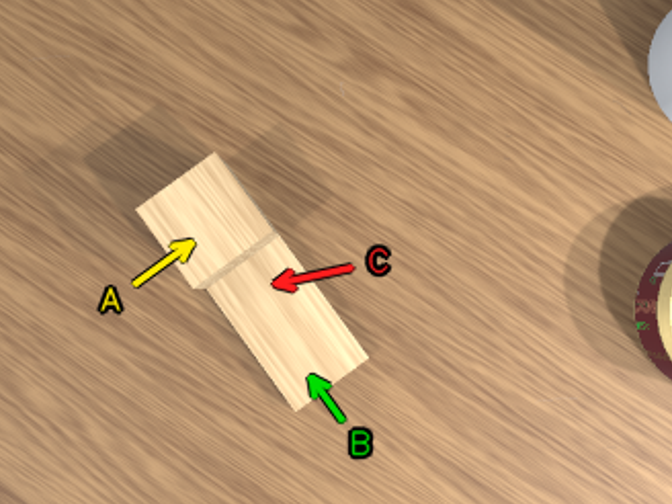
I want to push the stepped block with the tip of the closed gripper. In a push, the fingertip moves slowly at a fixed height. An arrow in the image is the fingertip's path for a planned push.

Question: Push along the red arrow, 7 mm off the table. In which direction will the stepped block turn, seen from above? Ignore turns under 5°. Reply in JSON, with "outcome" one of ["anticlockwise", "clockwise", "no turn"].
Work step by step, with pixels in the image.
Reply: The push goes from (350, 267) to (276, 283).
In the image, it goes mostly left.
The center of mass is at (234, 252).
The push's line passes below the center of mass.
Pushing left, below the center of mass, turns it clockwise.
Answer: {"outcome": "clockwise"}
